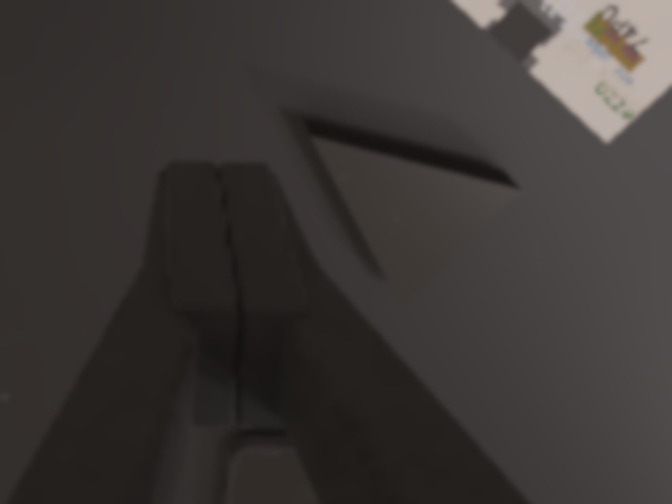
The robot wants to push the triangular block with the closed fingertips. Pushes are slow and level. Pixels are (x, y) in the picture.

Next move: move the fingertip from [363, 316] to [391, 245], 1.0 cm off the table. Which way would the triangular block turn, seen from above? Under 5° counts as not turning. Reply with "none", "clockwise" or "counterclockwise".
counterclockwise
